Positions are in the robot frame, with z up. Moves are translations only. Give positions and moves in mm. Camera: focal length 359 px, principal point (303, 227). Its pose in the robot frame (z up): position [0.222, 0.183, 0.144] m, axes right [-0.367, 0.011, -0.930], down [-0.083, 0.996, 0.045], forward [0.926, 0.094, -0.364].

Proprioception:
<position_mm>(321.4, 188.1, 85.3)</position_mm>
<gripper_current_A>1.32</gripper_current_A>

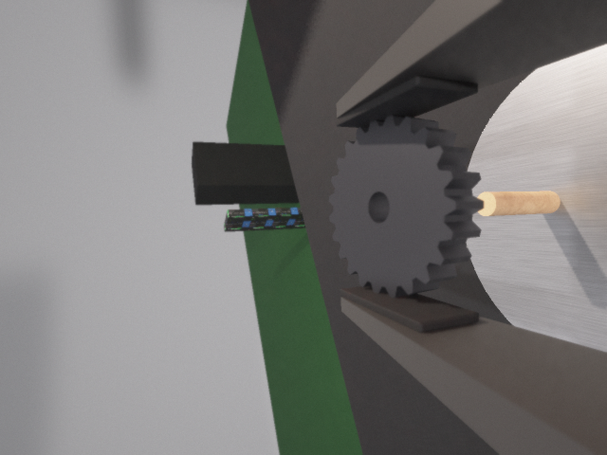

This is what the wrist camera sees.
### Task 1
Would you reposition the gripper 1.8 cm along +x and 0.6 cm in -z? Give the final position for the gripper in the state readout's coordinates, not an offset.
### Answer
(339.4, 188.1, 79.3)
